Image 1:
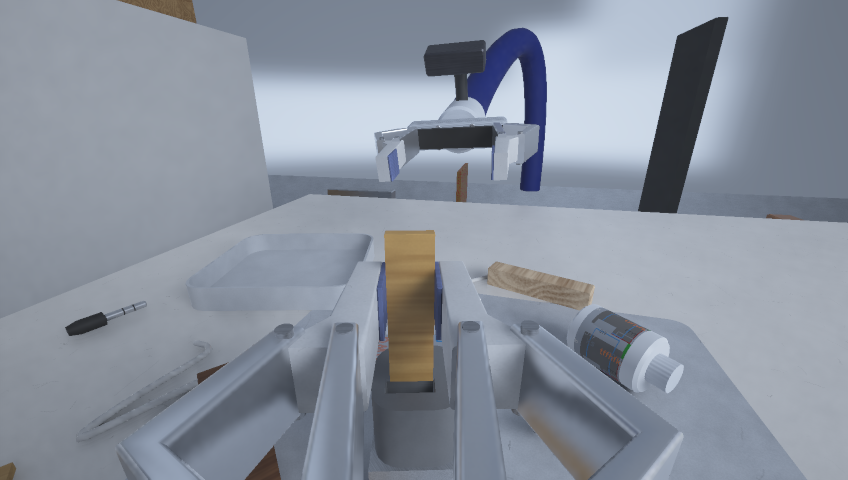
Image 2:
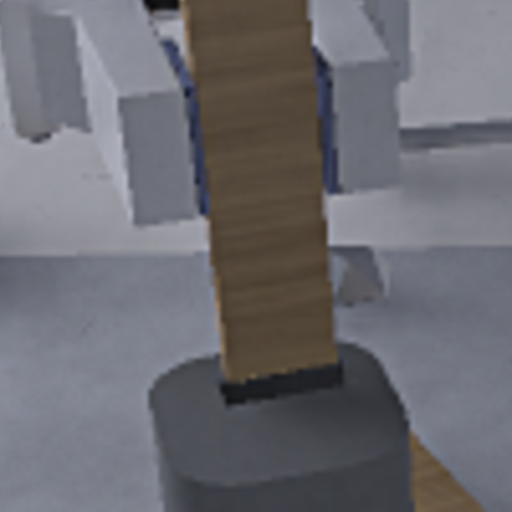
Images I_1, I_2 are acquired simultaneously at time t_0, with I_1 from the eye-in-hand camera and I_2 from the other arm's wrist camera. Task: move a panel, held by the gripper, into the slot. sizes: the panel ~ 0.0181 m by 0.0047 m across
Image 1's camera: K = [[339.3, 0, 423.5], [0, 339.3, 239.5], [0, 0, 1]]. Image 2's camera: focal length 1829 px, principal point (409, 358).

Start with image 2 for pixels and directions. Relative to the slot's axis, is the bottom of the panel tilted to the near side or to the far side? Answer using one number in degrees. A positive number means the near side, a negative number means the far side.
0
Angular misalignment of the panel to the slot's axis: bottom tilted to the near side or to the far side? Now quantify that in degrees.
0°
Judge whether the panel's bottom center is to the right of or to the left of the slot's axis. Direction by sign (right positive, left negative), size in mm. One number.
-1
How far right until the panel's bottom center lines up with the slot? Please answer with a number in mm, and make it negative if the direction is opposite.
1
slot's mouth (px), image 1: (409, 385)
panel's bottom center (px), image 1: (411, 377)
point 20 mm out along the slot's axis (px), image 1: (409, 347)
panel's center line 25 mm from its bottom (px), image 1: (411, 328)
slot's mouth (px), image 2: (285, 383)
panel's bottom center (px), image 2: (280, 366)
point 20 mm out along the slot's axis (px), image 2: (276, 275)
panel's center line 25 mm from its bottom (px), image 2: (267, 228)
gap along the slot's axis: 4 mm
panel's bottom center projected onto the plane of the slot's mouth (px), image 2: (282, 385)
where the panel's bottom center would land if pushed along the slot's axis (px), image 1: (411, 384)
